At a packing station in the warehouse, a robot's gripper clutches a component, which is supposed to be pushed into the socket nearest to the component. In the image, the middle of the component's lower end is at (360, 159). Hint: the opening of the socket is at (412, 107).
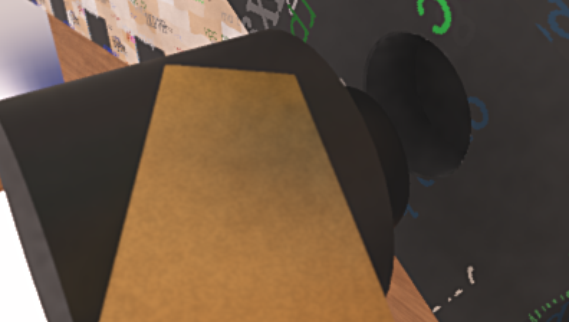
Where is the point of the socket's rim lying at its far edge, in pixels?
(372, 124)
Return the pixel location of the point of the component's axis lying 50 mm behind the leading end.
(115, 242)
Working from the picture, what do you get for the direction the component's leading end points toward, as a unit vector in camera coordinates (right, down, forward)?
[0.91, -0.30, 0.28]
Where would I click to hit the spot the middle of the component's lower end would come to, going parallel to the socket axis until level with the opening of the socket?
(431, 131)
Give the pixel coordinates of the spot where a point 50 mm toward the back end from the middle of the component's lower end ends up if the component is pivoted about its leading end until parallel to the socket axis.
(121, 256)
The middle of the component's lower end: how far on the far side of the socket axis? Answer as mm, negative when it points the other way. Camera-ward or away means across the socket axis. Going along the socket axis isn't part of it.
-3
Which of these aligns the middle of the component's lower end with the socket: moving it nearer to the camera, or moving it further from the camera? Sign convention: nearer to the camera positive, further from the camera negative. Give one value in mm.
-3
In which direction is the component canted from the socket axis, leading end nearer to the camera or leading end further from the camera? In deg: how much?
nearer, 1°
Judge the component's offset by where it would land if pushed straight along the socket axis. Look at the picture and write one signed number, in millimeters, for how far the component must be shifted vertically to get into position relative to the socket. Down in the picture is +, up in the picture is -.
-6 mm
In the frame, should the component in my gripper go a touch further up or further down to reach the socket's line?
up
